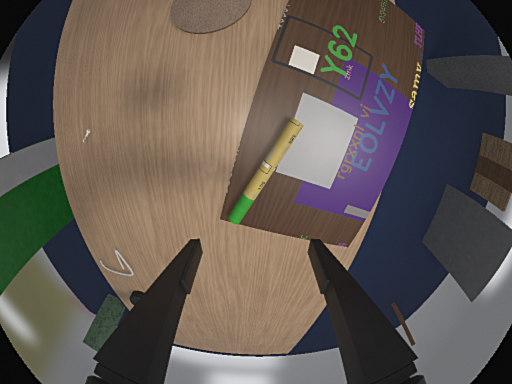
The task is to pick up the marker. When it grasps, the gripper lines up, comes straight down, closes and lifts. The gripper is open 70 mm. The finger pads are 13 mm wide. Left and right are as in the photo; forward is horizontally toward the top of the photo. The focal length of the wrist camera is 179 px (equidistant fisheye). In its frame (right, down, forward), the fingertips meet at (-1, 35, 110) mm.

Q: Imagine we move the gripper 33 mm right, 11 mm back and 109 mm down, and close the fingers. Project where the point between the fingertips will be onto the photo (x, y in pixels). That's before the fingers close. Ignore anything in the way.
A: (282, 191)

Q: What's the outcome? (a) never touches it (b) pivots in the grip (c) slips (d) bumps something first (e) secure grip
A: d

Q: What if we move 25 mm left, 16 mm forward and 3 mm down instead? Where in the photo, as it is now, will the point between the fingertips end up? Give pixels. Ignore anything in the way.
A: (213, 223)

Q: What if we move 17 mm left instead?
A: (228, 246)

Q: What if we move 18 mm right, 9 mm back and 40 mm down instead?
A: (276, 223)

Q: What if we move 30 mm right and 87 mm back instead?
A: (286, 309)
